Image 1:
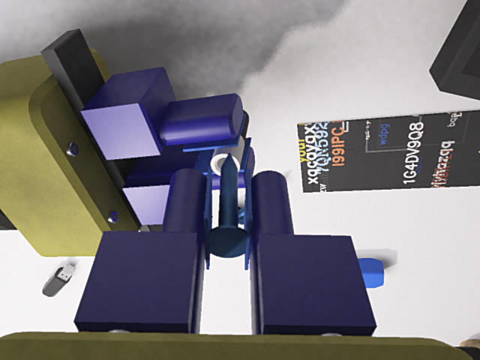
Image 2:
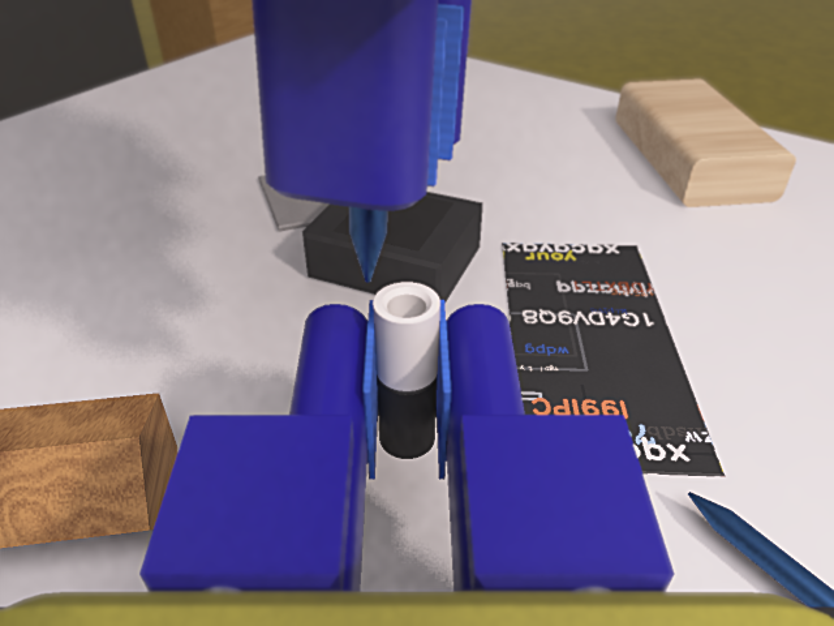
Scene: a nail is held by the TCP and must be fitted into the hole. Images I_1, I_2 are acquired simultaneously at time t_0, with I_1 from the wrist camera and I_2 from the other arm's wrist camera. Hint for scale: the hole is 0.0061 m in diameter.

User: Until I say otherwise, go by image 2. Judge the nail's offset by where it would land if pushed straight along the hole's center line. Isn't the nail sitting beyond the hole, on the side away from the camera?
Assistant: Yes
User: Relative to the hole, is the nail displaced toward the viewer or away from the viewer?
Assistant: Away from the viewer
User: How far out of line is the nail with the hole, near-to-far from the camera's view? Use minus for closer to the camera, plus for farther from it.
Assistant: +4 mm
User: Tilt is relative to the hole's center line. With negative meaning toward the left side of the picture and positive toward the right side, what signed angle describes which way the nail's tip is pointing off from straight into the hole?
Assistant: -3°
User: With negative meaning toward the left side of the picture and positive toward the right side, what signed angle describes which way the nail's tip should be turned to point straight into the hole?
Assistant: +3°
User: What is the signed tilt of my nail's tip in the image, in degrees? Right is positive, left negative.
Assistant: -3°
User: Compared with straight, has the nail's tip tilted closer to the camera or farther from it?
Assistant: Closer to the camera.
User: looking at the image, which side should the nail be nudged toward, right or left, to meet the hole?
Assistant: right
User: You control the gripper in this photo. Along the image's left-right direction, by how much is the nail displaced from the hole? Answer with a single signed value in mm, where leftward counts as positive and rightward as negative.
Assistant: +6 mm
